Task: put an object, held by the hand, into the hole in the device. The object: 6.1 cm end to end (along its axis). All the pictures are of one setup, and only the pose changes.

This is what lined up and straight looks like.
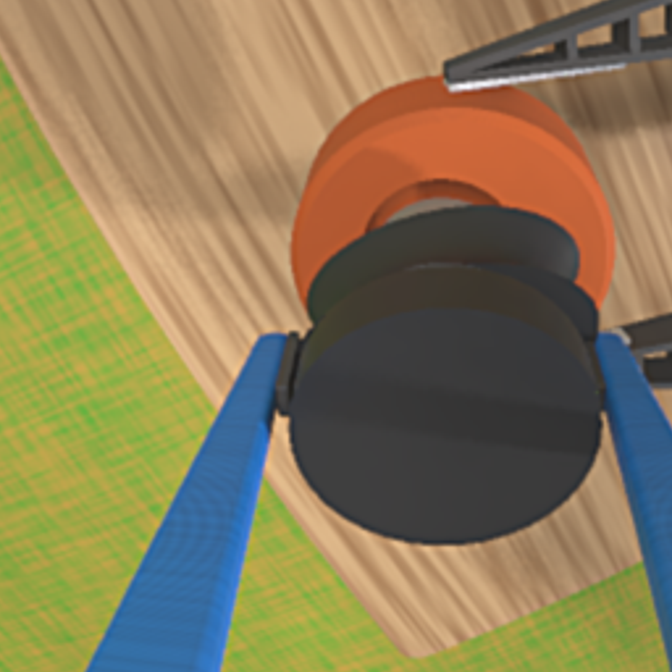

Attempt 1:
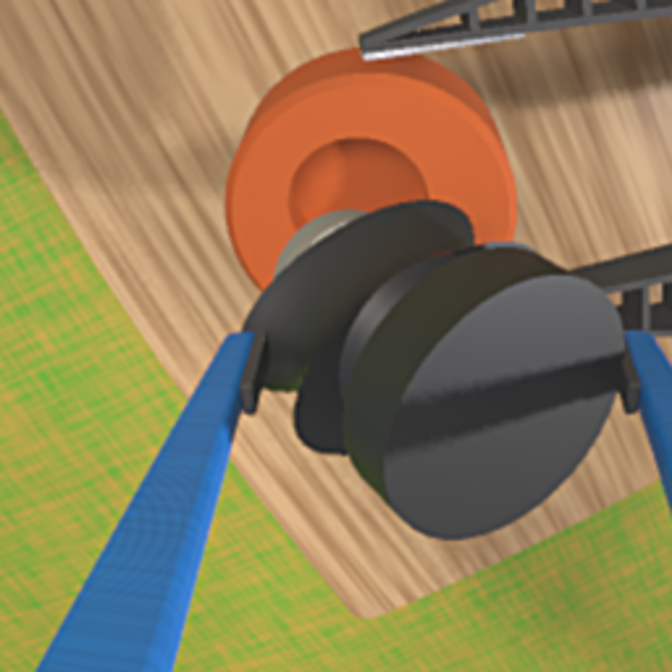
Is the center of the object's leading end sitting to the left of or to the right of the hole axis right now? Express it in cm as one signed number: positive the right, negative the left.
-0.42

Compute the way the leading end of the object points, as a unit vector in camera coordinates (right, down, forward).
[-0.56, -0.25, 0.79]

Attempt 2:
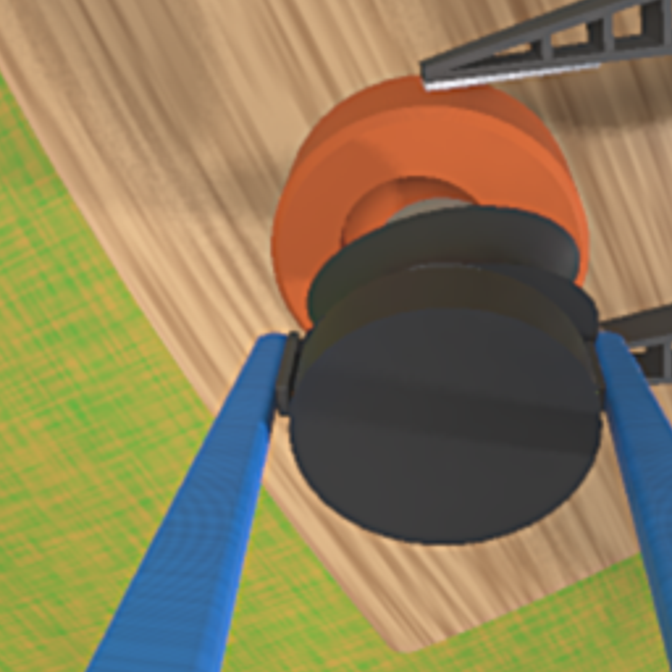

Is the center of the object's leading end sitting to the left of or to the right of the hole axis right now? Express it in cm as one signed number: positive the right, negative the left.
0.52

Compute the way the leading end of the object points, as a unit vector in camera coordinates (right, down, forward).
[0.00, -0.34, 0.94]

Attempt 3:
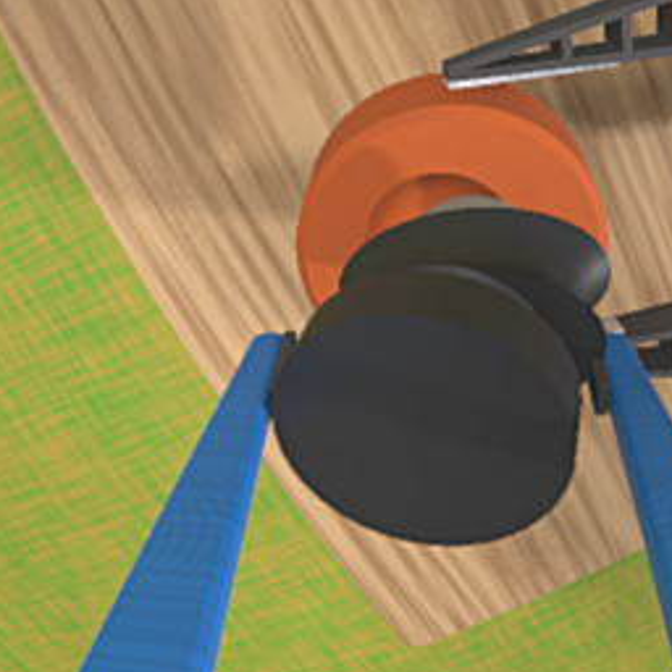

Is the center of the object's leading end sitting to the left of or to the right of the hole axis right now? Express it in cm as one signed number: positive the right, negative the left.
0.84

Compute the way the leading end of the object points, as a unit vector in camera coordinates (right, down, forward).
[0.21, -0.37, 0.91]

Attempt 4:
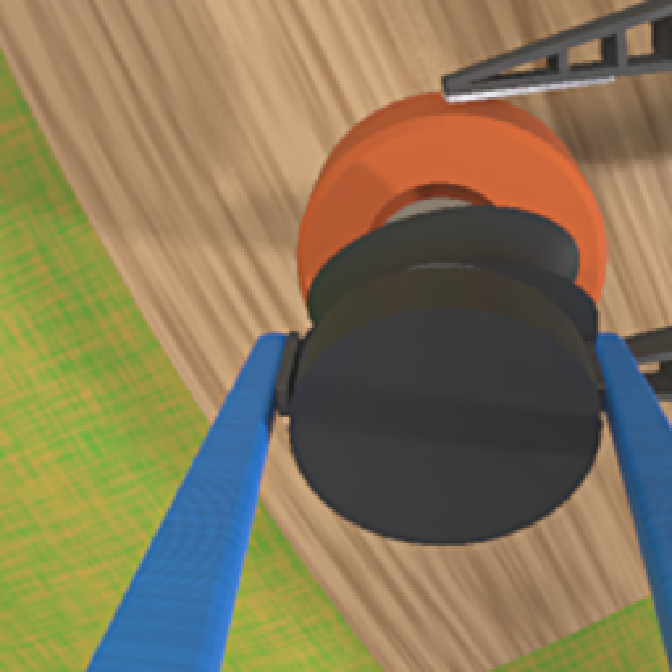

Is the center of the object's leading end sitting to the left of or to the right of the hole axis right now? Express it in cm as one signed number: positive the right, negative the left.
0.02

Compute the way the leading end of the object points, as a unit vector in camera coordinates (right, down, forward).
[0.00, -0.34, 0.94]
